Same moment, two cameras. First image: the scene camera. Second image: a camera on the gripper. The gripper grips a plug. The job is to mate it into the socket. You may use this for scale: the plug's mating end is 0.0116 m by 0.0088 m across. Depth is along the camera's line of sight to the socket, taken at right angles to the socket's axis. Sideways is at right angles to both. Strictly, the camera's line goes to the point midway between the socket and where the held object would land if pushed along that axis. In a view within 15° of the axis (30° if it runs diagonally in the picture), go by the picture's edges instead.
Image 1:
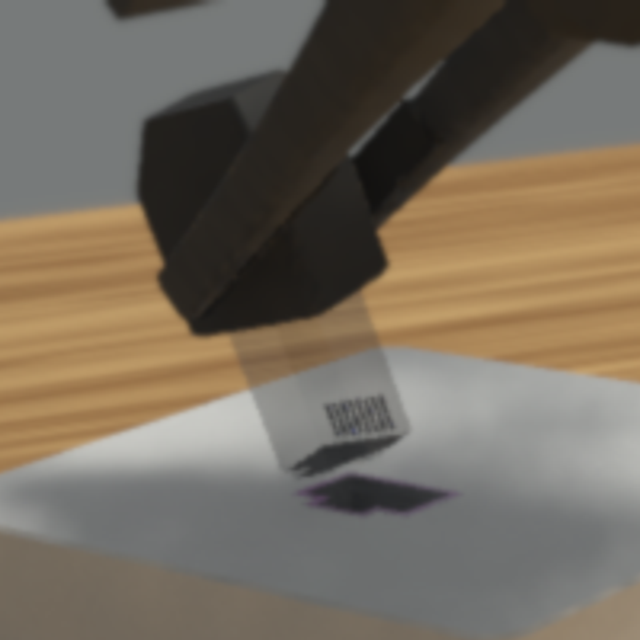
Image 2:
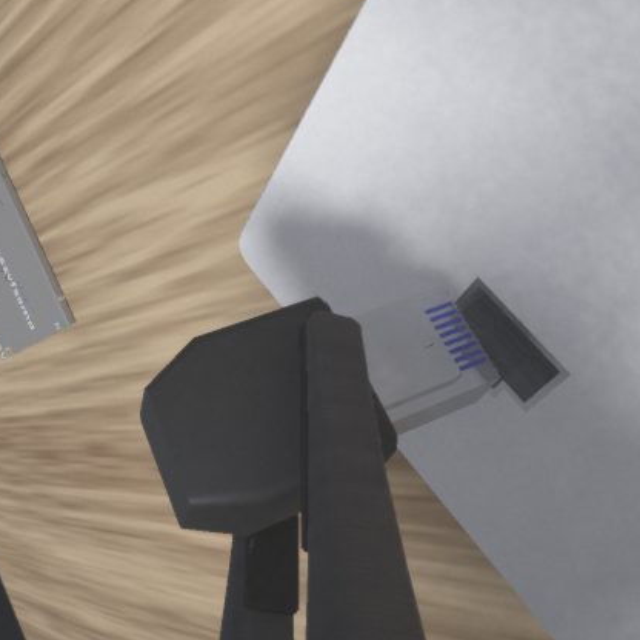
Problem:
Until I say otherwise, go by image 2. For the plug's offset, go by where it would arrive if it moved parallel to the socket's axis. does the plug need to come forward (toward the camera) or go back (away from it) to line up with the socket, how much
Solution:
forward, 1.0 mm
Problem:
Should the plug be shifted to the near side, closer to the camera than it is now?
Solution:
Yes
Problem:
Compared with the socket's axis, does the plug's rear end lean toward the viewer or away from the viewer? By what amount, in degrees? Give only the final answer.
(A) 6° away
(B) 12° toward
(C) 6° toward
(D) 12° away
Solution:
D
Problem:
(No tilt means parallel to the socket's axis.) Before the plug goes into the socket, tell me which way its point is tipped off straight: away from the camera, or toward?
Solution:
Toward
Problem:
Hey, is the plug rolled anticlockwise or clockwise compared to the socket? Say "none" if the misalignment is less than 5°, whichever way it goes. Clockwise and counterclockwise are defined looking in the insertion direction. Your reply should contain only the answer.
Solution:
none
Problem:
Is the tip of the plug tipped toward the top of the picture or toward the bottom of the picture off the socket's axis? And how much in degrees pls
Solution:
13° down
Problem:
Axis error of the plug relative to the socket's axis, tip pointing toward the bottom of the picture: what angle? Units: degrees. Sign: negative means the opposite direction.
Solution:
13
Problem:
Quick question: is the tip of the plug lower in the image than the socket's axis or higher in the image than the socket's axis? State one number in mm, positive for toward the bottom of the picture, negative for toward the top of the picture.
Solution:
-2.8
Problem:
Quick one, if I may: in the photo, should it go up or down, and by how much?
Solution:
Down, 2.8 mm
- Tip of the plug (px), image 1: [346, 452]
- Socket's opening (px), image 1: [377, 493]
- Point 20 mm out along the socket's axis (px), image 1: [370, 284]
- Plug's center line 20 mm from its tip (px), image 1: [272, 255]
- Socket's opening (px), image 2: [502, 344]
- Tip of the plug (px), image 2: [461, 342]
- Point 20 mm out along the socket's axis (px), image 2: [392, 432]
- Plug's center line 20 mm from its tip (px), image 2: [305, 403]
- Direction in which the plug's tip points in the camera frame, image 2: [0.90, -0.22, 0.38]
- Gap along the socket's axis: 3.8 mm
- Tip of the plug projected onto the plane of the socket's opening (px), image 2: [480, 328]
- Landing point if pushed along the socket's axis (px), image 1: [348, 491]
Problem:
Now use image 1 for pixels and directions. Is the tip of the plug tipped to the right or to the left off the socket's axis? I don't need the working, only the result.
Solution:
Right
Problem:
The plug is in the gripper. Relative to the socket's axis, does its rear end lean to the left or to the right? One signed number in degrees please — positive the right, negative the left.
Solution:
-18
